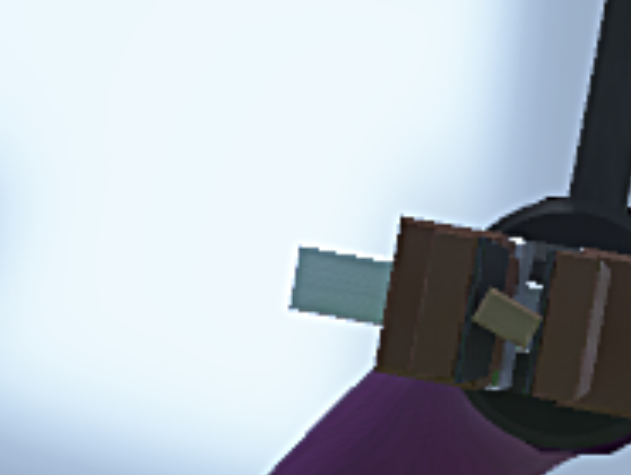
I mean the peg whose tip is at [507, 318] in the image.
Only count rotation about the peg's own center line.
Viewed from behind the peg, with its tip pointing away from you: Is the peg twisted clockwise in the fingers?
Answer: no

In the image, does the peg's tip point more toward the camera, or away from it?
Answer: toward

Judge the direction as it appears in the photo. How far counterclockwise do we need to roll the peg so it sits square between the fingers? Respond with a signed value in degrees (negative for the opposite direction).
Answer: 20
